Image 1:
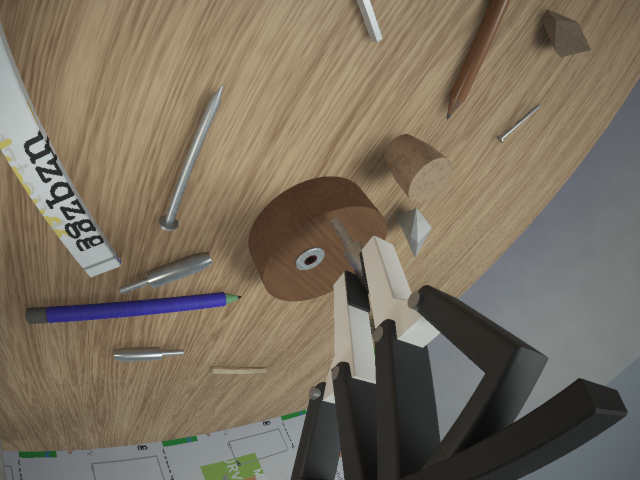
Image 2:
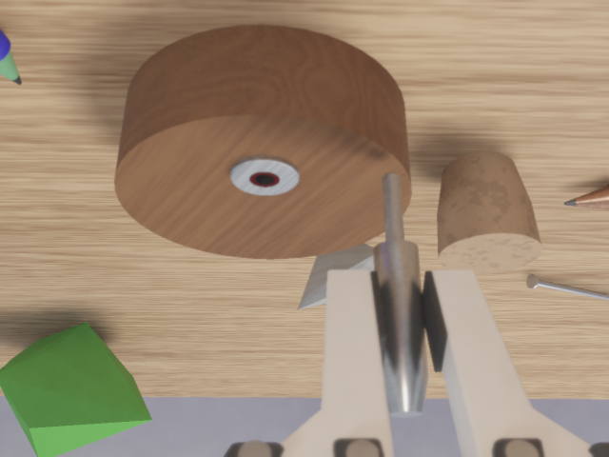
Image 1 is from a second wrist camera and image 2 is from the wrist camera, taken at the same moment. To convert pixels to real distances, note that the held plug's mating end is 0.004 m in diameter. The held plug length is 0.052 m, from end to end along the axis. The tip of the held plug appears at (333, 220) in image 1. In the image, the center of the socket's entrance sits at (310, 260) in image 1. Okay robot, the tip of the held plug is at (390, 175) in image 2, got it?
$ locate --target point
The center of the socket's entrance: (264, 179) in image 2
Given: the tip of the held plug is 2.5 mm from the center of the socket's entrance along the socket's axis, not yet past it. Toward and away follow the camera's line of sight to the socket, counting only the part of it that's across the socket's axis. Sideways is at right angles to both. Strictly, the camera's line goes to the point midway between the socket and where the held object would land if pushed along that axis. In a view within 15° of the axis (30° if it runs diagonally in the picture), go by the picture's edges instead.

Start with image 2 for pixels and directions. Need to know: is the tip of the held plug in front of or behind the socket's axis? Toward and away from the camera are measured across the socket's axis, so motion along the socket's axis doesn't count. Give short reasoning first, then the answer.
Image 2: tip at (390, 175), socket at (264, 179)
Image 1: tip at (333, 220), socket at (310, 260)
Let g be the gap along the axis, d the offset away from image 2's camera, and s the offset to the right in image 2
s ≈ 28.7 mm
In image 2 it looks -1.9 mm out along the axis: 0.86 g + 0.5 d - 0.05 s = -1.9
In image 1 it looks 17.6 mm across the axis (right is positive): 0.68 d + 0.73 s = 17.6
Solving: g = 2.3 mm, d = -4.9 mm
So: in front

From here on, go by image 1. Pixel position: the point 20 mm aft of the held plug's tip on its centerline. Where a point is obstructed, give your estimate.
(355, 252)

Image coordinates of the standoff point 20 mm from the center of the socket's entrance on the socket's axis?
(328, 291)

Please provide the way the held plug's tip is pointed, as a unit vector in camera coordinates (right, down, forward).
[-0.42, -0.70, 0.58]

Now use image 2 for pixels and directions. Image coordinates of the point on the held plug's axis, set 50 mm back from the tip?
(405, 403)

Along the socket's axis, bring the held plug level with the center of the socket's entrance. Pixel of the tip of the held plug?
(390, 165)

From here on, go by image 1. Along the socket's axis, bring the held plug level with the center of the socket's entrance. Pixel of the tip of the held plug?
(331, 216)
